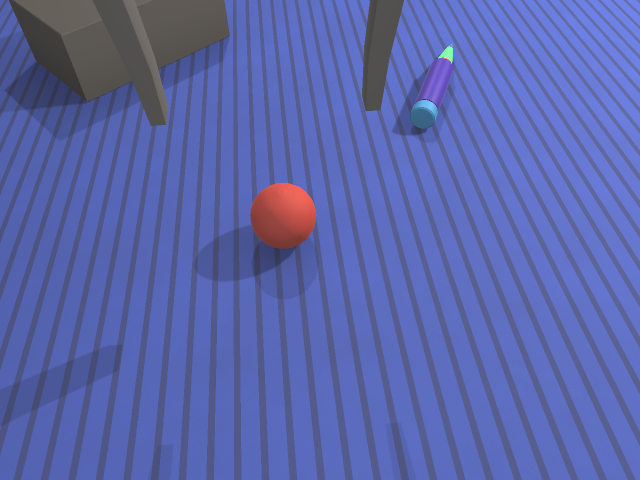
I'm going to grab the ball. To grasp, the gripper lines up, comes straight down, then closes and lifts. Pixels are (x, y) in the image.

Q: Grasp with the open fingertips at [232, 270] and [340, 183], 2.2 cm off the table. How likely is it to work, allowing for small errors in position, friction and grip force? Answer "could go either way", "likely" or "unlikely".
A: could go either way
